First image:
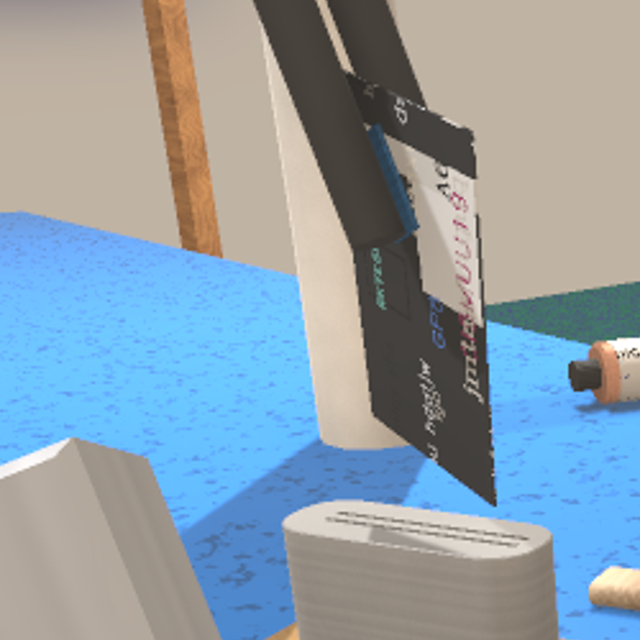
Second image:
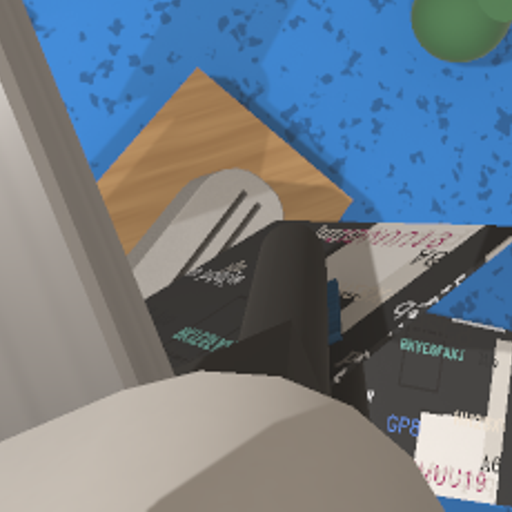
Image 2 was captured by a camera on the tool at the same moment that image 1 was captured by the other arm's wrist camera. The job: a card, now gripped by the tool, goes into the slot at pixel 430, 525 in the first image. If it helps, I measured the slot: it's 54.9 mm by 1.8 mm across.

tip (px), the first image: [431, 459]
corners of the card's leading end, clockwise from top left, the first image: [375, 418], [378, 417], [493, 504], [490, 505]
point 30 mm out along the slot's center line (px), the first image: [418, 406]
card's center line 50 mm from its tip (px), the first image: [413, 263]
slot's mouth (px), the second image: [177, 280]
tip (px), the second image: [184, 277]
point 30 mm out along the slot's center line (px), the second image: [195, 290]
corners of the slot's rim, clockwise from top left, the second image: [241, 191], [247, 195], [105, 379], [99, 374]
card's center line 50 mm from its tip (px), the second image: [289, 296]
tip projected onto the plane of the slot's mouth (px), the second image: [175, 272]
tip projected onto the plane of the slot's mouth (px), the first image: [438, 524]

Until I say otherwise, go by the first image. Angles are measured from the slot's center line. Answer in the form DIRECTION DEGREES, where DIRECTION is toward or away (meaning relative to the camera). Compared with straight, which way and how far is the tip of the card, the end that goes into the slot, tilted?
away 14

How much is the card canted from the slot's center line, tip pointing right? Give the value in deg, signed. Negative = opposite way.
0

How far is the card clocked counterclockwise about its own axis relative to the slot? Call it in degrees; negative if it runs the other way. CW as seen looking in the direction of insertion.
-25

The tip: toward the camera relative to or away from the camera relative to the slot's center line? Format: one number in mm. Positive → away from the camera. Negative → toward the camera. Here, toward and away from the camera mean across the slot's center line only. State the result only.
1
